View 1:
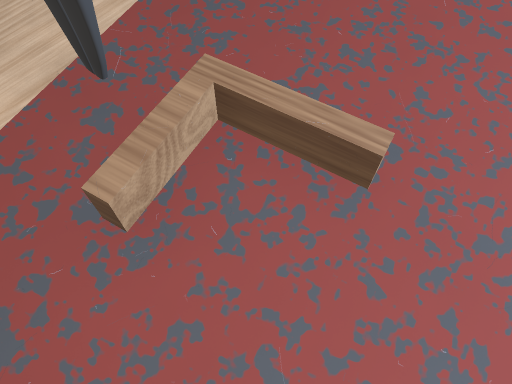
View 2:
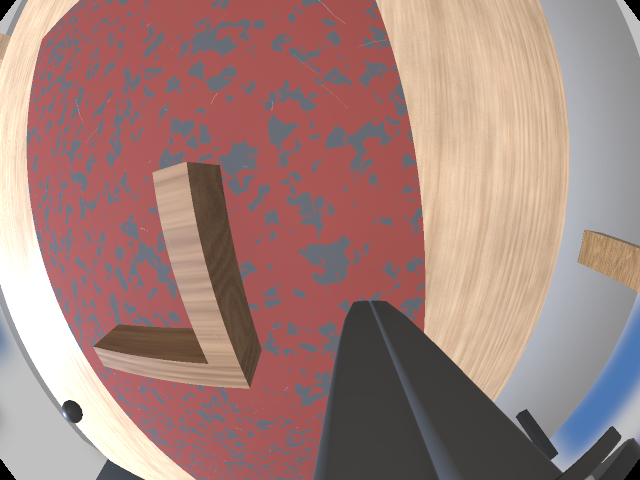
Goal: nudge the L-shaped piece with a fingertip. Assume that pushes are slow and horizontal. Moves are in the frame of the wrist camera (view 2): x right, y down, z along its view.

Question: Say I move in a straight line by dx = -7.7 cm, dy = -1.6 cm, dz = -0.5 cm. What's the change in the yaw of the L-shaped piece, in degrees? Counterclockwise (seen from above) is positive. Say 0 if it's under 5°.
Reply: 17

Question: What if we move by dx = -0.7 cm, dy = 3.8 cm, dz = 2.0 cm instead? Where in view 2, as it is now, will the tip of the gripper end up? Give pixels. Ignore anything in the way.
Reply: (347, 356)
